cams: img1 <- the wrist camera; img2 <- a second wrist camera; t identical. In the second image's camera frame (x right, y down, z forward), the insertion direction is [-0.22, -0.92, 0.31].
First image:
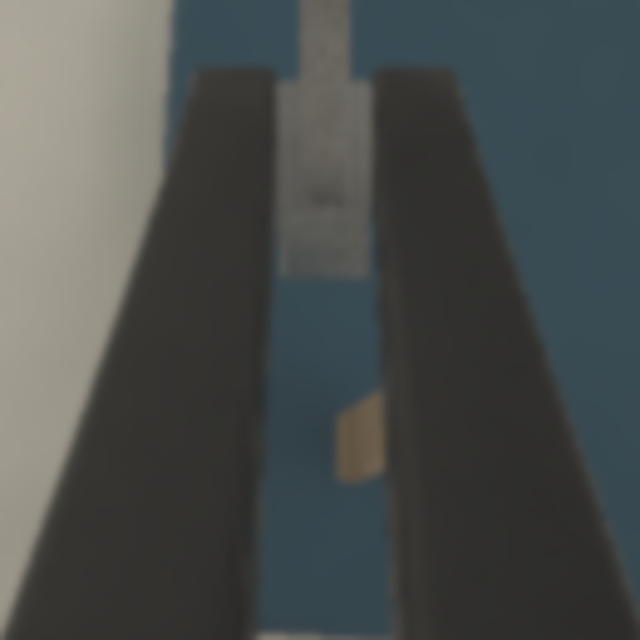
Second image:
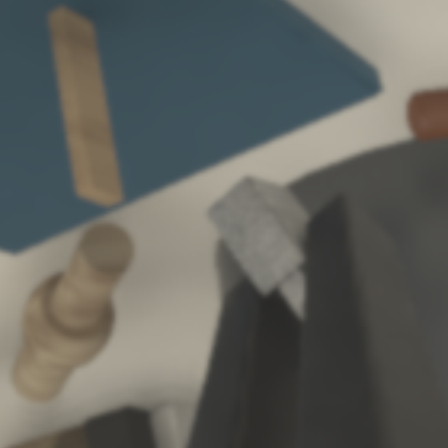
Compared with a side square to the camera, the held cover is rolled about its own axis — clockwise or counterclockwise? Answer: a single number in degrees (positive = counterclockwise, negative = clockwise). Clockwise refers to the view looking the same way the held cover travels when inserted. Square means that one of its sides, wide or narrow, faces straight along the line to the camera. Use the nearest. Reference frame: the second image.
17
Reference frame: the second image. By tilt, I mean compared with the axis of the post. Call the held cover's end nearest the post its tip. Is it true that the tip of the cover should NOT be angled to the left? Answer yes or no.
yes
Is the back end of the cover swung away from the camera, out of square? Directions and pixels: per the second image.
No
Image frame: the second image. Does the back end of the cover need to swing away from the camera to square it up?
Yes
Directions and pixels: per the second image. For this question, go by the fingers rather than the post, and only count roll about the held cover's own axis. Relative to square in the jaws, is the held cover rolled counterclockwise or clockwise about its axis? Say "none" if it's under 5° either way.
none
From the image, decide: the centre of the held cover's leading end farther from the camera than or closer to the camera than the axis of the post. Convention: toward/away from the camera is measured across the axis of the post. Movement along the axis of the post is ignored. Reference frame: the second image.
farther
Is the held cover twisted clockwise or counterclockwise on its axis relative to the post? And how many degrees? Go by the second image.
0°
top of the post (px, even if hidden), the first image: (454, 388)
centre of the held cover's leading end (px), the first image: (324, 219)
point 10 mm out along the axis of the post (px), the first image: (510, 355)
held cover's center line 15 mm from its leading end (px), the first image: (324, 119)
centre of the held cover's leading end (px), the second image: (246, 198)
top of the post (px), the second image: (100, 197)
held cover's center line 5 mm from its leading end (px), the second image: (271, 233)
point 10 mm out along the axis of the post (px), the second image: (115, 283)
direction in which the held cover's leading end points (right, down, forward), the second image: [-0.56, -0.77, 0.31]
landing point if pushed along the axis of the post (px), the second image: (243, 184)
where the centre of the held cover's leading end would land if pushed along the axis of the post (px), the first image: (316, 226)
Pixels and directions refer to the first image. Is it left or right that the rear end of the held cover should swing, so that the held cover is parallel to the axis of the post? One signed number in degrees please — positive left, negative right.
-20
